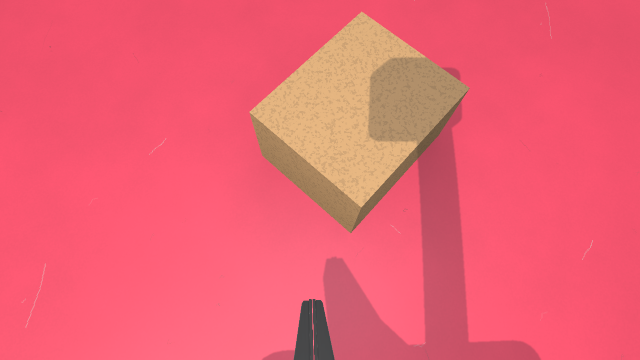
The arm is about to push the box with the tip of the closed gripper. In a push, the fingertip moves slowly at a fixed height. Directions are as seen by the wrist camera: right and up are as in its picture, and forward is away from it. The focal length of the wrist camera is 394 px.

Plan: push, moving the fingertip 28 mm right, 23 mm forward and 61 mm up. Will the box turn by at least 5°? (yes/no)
yes

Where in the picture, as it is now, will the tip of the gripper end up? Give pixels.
[390, 121]

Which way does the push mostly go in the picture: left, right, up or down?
up

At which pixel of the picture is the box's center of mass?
[356, 125]
